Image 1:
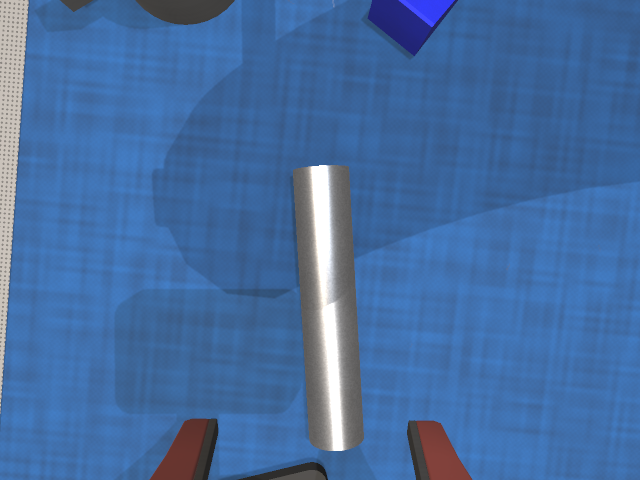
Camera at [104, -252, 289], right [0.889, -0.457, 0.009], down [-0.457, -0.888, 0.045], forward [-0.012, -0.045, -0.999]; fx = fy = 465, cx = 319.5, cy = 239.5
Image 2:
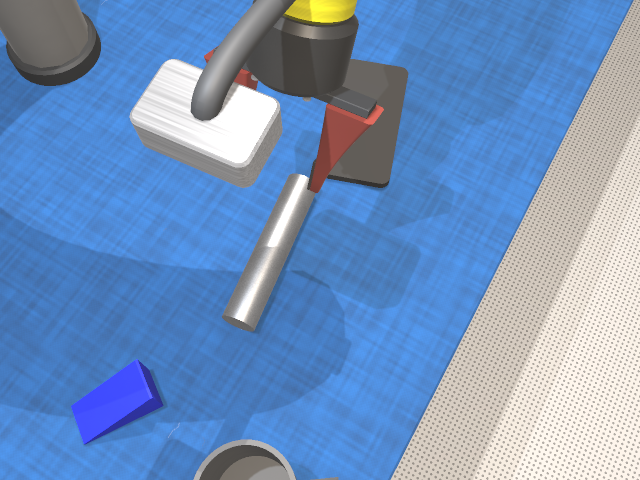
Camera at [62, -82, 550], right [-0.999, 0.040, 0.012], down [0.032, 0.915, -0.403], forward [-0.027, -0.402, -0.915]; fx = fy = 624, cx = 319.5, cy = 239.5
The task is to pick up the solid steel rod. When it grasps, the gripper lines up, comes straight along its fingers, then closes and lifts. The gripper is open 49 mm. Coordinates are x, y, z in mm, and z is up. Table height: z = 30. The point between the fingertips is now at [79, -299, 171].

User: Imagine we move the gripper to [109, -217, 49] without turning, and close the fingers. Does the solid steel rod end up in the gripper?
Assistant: No.
